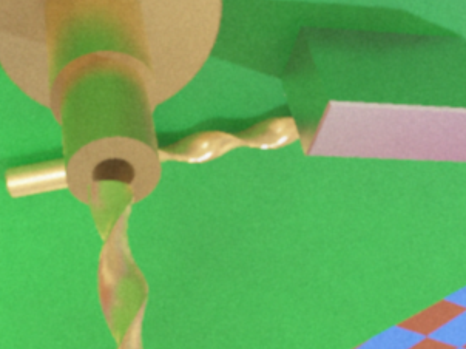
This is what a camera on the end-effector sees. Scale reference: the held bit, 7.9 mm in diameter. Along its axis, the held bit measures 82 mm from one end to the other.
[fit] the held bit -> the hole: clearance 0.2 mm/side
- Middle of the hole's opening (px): [113, 174]
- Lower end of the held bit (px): [110, 187]
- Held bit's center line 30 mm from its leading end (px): [129, 335]
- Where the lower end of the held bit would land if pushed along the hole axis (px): [105, 149]

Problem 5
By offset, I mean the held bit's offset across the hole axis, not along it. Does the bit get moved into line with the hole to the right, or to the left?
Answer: right

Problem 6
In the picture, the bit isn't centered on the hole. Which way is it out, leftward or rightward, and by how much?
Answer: Leftward, 1 mm

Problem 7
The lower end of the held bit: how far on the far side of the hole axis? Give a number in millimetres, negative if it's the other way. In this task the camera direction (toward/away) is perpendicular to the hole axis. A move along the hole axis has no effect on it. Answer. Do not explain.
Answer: -6

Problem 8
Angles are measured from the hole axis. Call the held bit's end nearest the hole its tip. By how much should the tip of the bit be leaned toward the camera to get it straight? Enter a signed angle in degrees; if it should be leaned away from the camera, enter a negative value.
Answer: -2°

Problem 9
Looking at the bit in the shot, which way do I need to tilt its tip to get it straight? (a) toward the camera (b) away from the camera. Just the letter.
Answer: b
